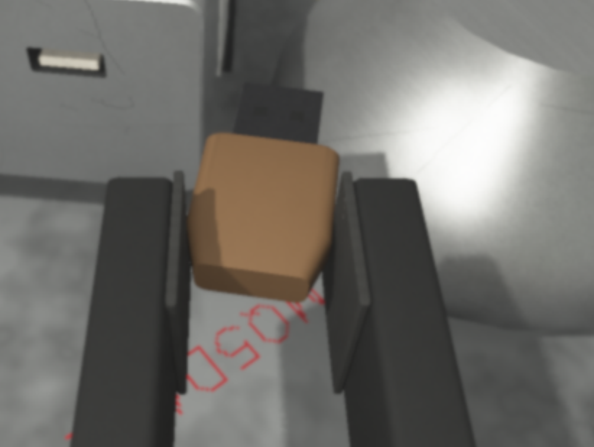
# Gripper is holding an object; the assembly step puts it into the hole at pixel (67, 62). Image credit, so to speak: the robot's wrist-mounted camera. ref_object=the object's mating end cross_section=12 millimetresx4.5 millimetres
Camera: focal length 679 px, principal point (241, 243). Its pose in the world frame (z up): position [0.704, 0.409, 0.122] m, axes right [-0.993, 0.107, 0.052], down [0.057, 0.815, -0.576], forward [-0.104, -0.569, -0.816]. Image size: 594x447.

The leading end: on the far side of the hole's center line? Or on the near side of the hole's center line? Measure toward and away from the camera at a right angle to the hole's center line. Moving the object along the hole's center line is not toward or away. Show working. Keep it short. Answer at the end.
Leading end at (282, 97), hole at (67, 62)
Gap along the axis ≈ 9.5 mm
Pushed straight in, it lands at (284, 55)
Its miss has a component of 56.5 px to the near side
Scale that way ≈ 4.89 px/mm
Offset = 56.5 / 4.89 = 11.6 mm
So: near side
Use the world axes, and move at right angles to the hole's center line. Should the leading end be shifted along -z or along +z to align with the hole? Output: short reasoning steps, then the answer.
Move right ≈ -33.7 mm, along [-0.97, 0.17, -0.18]
Move to the far side ≈ 11.6 mm, along [0.18, -0.03, -0.98]
z: -33.7 × -0.18 + 11.6 × -0.98 = -5.3 mm
So: -z
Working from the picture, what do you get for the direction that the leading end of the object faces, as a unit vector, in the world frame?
[-0.26, -0.97, 0.03]
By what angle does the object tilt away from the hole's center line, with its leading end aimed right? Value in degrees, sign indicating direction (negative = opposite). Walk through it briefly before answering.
Leading end at (282, 97)
30 mm back along its center line: (253, 266)
If it were straight, that would be at (274, 264)
The difference has a component of 18.3 px left
At about 7.92 px/mm, that's 18.3 / 7.92 = 2.3 mm
Its tail end leans asin(2.3 / 30) = 4° that way, so its leading end points right
So: 4
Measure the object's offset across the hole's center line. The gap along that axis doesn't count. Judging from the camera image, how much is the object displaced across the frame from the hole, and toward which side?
33.7 mm toward the right
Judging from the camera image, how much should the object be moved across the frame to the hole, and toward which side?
33.7 mm toward the left
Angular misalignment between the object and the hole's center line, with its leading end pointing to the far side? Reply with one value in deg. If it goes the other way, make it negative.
-3
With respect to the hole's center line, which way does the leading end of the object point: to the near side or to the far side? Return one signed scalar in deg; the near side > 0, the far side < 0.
3
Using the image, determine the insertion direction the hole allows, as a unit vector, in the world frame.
[-0.18, -0.98, 0.00]
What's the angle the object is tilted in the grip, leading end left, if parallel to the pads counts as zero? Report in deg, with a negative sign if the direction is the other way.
-10
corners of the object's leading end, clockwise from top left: (243, 80), (324, 90), (321, 112), (242, 103)
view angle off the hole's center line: 43°
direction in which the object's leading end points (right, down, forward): [0.16, -0.82, 0.55]
